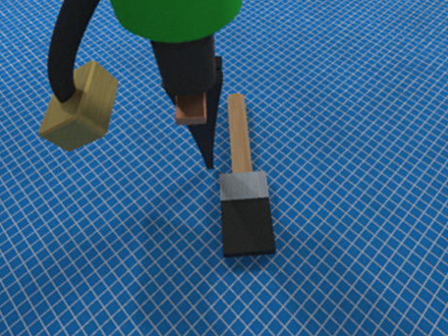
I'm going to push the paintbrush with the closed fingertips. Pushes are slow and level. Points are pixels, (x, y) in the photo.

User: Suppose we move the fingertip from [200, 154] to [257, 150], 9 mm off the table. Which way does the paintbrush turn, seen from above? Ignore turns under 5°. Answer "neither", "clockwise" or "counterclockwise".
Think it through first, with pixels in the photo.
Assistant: In the photo, it goes mostly right.
The center of mass is at [242, 176].
The push's line passes above the center of mass.
Pushing right, above the center of mass, turns it clockwise.
Answer: clockwise
